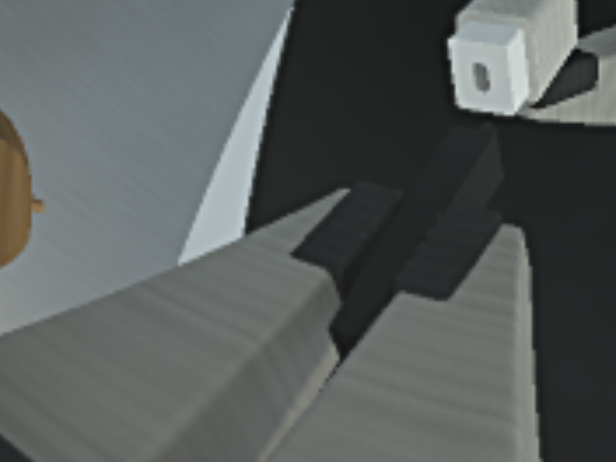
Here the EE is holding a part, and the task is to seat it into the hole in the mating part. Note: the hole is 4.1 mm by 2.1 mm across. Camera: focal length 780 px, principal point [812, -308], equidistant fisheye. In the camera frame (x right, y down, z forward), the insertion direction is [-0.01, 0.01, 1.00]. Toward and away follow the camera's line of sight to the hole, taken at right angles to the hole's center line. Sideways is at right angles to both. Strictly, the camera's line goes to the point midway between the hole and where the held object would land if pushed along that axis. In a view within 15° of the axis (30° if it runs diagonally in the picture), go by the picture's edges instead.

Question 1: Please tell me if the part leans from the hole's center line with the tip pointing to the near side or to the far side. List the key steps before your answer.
If it were straight, the part would be seen about 39° from end-on
It's seen about 38° from end-on
Its rear end leans 39 - 38 = 1° to the near side, so its tip points to the far side
Answer: far side
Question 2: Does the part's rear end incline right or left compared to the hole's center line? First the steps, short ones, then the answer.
Tip at [490, 132]
30 mm back along its center line: [397, 278]
If it were straight, that would be at [385, 277]
The difference has a component of 10.2 px right
At about 10.81 px/mm, that's 10.2 / 10.81 = 0.9 mm
Its rear end leans asin(0.9 / 30) = 2° that way, so its tip points left
Answer: right
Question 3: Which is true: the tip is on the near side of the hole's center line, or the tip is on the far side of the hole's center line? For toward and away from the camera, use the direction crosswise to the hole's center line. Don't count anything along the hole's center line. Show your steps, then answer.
Tip at [490, 132], hole at [481, 77]
Gap along the axis ≈ 0.1 mm
Pushed straight in, it lands at [490, 132]
Its miss has a component of 37.0 px to the far side
Scale that way ≈ 5.97 px/mm
Offset = 37.0 / 5.97 = 6.2 mm
Answer: far side
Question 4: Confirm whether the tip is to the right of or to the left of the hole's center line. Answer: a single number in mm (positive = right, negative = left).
5.1
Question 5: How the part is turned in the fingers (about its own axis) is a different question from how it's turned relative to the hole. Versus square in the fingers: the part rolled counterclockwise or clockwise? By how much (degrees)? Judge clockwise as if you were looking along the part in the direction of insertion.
Can't tell exactly from this view: somewhere between 21° clockwise and 16° counterclockwise. A closer look or another angle would help.
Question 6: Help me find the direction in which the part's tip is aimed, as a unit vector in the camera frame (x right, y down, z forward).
[-0.05, 0.02, 1.00]
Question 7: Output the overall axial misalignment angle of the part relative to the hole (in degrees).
3°
